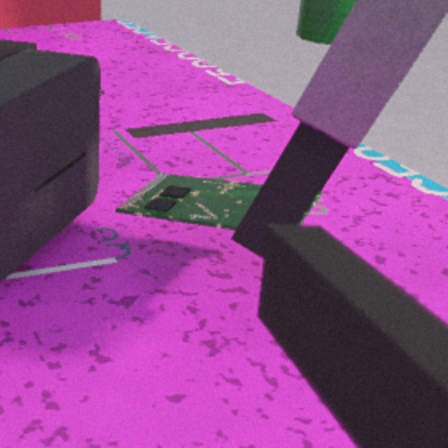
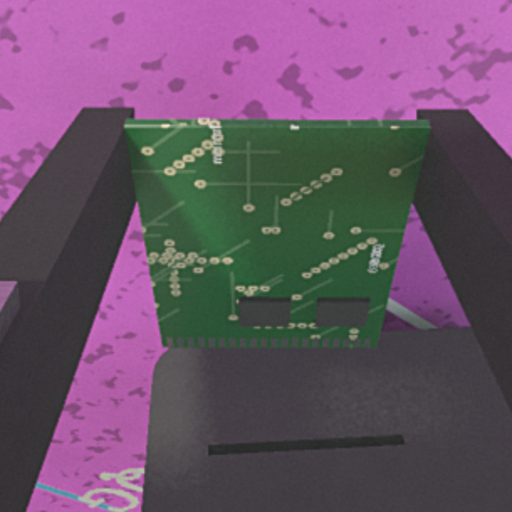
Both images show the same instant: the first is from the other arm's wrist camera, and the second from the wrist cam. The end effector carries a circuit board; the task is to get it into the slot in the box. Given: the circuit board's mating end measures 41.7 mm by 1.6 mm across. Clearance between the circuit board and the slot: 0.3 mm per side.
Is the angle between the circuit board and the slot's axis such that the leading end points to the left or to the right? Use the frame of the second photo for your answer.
Left

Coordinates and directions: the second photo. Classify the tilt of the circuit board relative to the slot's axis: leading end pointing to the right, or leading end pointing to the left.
Left

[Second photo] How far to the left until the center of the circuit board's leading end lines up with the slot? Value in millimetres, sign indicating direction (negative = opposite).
-8.0

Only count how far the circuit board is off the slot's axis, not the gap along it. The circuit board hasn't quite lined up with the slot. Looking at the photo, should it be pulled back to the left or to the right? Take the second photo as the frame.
It should be pulled back to the right.

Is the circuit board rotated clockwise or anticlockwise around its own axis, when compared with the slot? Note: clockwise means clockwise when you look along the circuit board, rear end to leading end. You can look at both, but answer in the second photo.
Clockwise

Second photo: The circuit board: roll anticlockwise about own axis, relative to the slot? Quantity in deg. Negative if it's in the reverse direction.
-2

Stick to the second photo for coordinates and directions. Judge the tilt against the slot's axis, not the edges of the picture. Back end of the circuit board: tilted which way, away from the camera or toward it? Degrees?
Toward the camera, 5°

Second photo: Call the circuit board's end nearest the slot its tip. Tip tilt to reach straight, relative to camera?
5° toward the camera.

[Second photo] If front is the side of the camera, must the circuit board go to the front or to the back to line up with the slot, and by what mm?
To the front, 4.6 mm.
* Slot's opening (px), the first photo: [61, 171]
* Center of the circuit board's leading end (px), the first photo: [139, 191]
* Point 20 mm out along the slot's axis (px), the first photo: [107, 181]
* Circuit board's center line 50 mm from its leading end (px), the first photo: [271, 208]
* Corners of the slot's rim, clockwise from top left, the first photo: [34, 188], [85, 151], [85, 156], [34, 194]
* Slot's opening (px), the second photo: [306, 444]
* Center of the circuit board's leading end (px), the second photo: [269, 344]
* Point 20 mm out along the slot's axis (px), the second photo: [308, 395]
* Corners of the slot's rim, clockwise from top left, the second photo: [208, 444], [403, 434], [405, 444], [208, 455]
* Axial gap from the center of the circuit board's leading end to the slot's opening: 30.0 mm
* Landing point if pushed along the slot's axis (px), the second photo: [270, 422]
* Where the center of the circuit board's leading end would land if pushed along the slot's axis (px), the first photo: [70, 177]

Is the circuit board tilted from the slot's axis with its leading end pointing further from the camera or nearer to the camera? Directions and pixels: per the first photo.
Further

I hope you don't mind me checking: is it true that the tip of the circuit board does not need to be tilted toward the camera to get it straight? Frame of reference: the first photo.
No
